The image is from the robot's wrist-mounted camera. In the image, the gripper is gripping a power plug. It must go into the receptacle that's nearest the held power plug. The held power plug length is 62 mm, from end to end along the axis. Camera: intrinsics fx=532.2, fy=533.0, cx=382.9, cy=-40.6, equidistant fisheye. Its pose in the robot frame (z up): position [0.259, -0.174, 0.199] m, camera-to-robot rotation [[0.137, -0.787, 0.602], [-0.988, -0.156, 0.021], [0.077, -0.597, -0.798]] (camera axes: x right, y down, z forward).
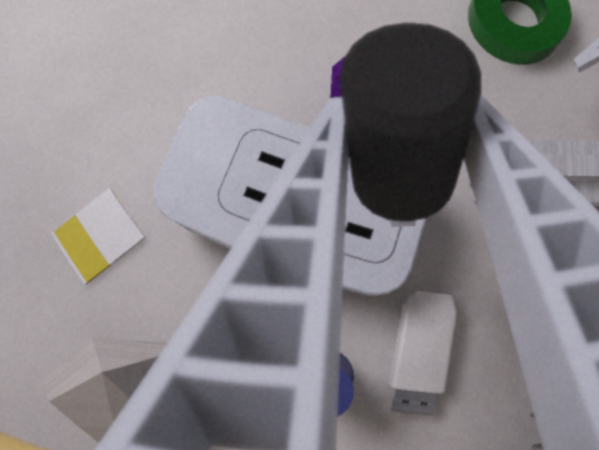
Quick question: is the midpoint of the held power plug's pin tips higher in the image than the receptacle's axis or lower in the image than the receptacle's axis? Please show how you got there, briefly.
Tip at (401, 202), receptacle at (365, 211)
Gap along the axis ≈ 25.8 mm
Pushed straight in, it lands at (392, 217)
Its miss has a component of 5.1 px down in the image
Scale that way ≈ 3.08 px/mm
Offset = 5.1 / 3.08 = 1.7 mm
Answer: lower

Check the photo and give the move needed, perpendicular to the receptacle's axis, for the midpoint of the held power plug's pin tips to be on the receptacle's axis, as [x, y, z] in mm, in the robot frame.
[0.5, 8.6, 0.0]

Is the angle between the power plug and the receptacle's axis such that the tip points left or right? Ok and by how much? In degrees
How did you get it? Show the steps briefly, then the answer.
Tip at (401, 202)
50 mm back along its center line: (409, 104)
If it were straight, that would be at (432, 150)
The difference has a component of 20.8 px left
At about 5.42 px/mm, that's 20.8 / 5.42 = 3.8 mm
Its back end leans asin(3.8 / 50) = 4° that way, so its tip points right
Answer: right, 4 deg

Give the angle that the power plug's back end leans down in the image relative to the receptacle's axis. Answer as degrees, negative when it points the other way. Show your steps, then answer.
Tip at (401, 202)
50 mm back along its center line: (409, 104)
If it were straight, that would be at (432, 150)
The difference has a component of 48.3 px up in the image
At about 5.11 px/mm, that's 48.3 / 5.11 = 9.5 mm
Its back end leans asin(9.5 / 50) = 11° that way, so its tip points down in the image
Answer: -11

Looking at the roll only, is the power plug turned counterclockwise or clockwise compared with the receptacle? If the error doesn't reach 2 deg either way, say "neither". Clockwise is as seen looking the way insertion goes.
counterclockwise

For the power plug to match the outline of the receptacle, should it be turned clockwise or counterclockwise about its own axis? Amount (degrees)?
clockwise, 18 deg

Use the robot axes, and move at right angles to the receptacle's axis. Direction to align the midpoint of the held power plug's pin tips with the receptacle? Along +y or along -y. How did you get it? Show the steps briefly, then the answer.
Move right ≈ -8.5 mm, along [0.14, -0.99, 0.00]
Move down in the image ≈ -1.7 mm, along [-0.99, -0.14, 0.00]
y: -8.5 × -0.99 + -1.7 × -0.14 = 8.7 mm
Answer: +y

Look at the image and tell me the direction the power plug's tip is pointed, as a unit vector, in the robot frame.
[-0.18, -0.10, -0.98]

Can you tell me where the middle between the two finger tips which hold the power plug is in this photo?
(405, 125)

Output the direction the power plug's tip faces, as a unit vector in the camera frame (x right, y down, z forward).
[0.00, 0.74, 0.67]

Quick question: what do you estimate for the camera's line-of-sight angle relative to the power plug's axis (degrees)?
22 deg

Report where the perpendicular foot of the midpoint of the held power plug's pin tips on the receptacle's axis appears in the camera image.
(369, 196)
